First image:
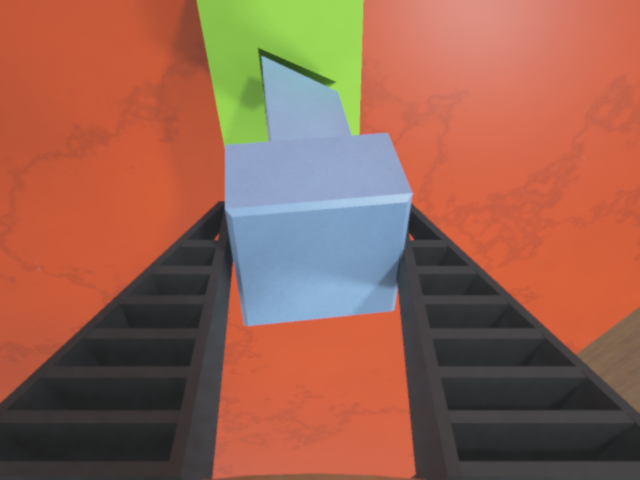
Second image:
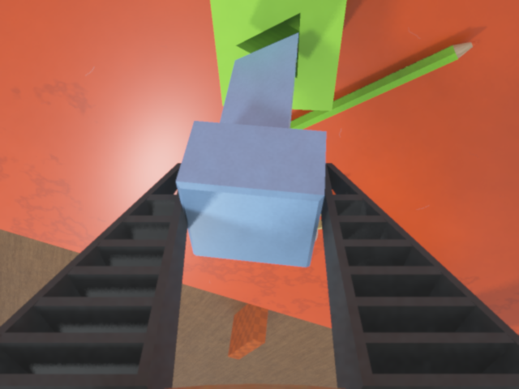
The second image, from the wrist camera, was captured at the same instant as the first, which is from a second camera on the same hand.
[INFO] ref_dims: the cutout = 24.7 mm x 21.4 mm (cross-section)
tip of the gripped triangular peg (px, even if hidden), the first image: (288, 92)
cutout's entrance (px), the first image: (287, 86)
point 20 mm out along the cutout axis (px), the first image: (293, 126)
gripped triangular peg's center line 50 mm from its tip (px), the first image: (310, 211)
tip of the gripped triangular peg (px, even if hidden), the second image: (275, 60)
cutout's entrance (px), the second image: (277, 46)
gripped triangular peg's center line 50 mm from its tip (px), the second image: (257, 178)
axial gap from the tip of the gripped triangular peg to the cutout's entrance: 6.0 mm
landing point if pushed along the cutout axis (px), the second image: (277, 50)
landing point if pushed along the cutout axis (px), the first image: (287, 81)
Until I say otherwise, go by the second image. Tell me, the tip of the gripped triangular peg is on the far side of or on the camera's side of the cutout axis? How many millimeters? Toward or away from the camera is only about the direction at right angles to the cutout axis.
far side, 1.4 mm
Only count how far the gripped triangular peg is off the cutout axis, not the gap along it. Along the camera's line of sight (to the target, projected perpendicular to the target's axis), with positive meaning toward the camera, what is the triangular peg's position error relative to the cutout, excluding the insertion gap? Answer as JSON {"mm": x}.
{"mm": -1.4}
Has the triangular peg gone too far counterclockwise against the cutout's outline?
No
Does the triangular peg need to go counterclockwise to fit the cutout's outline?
Yes
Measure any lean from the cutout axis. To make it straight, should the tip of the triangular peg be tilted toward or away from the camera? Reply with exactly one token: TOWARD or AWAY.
AWAY
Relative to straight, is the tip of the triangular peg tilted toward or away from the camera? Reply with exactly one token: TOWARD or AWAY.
TOWARD
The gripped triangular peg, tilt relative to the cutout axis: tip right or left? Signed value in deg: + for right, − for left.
0.5
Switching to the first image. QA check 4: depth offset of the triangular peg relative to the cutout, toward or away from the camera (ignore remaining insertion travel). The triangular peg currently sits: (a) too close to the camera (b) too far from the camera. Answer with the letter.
a
